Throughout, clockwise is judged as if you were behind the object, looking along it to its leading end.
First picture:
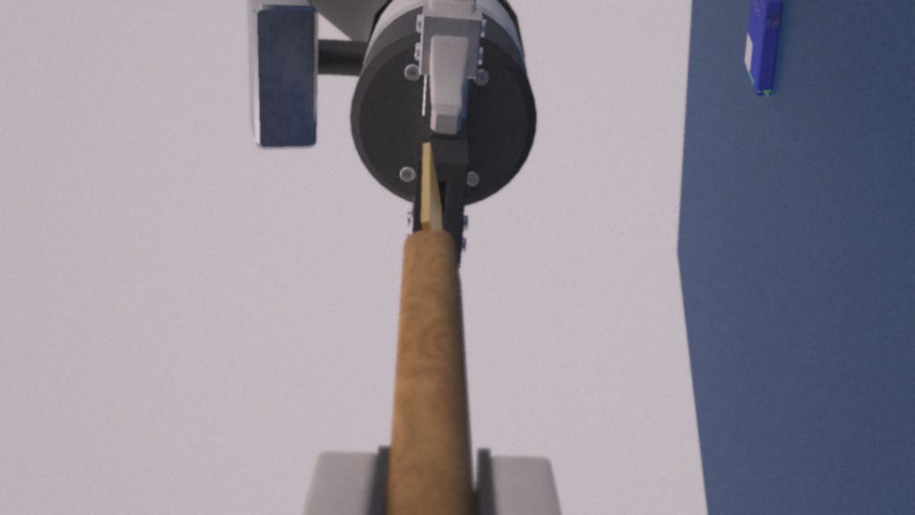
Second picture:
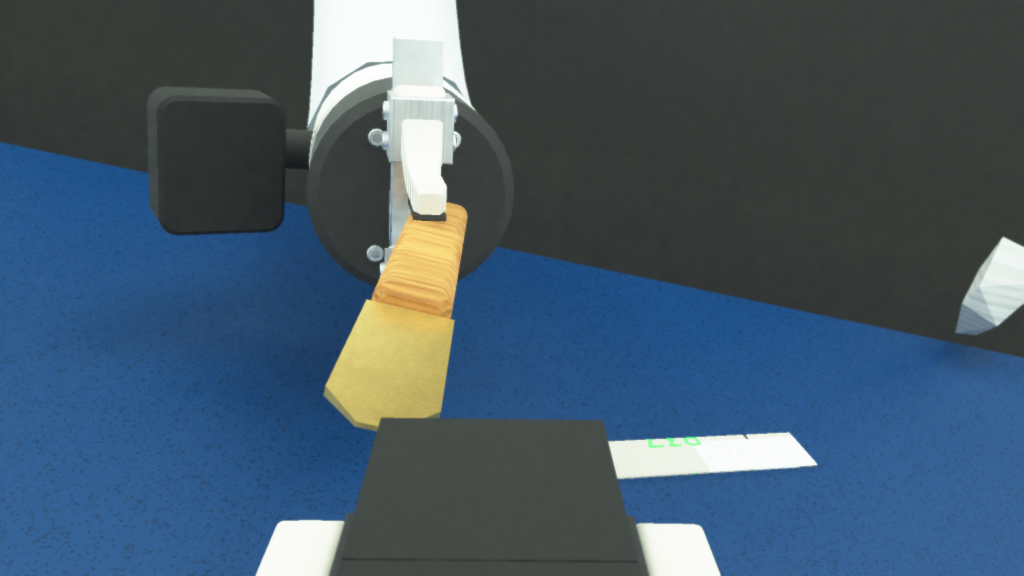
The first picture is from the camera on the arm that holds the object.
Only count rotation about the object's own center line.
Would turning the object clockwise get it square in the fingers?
yes
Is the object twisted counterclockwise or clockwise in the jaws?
counterclockwise
